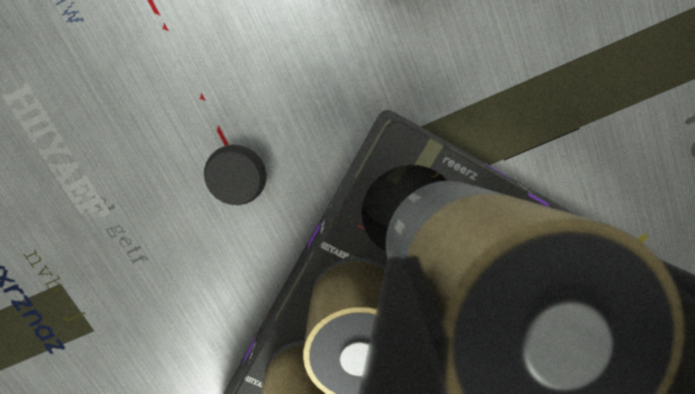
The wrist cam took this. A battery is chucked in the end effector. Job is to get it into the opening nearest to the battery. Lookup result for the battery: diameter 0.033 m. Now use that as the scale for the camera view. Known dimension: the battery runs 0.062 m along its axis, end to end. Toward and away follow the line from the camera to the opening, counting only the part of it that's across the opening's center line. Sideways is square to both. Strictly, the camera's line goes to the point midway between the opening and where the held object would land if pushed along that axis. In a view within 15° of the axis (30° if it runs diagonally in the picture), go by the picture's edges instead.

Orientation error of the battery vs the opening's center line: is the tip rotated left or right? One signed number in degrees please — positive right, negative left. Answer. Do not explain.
-6
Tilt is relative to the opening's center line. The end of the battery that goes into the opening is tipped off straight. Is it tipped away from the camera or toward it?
away
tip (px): (446, 242)
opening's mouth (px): (410, 212)
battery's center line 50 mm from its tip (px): (528, 312)
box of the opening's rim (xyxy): [361, 165, 458, 256]
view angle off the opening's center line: 21 deg
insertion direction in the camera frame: [-0.02, -0.29, 0.96]
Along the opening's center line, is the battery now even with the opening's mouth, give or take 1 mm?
no
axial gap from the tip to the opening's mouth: 34.5 mm
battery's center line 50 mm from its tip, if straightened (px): (516, 365)
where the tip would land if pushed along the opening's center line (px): (424, 202)
